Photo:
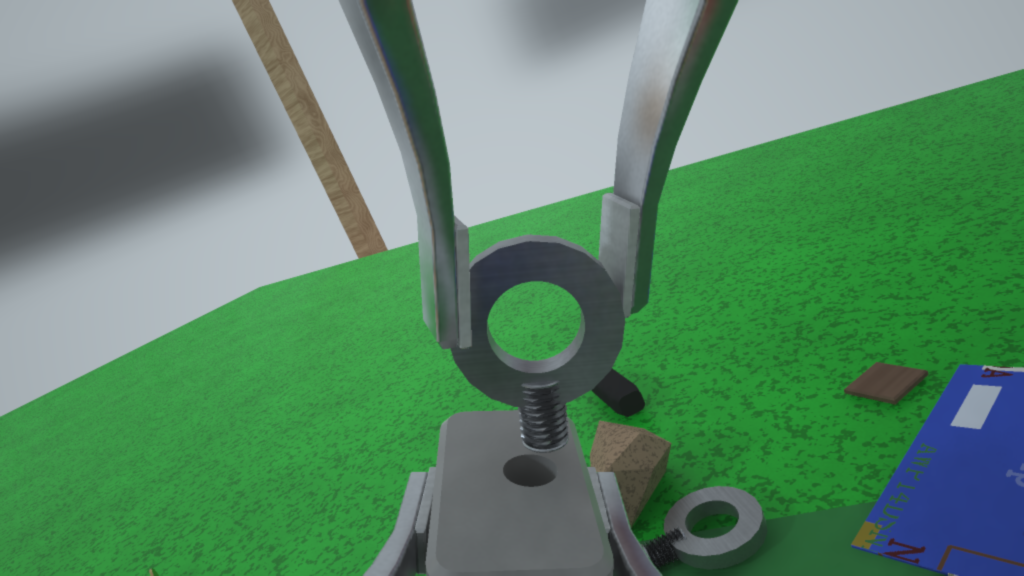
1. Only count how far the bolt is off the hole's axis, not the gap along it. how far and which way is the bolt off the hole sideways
2 mm right

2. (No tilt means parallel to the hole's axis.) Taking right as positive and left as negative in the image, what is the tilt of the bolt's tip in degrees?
5°

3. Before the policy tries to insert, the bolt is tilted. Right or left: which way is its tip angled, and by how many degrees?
Right, 5 degrees

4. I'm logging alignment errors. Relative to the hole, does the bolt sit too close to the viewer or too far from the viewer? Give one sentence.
It sits too far from the viewer.
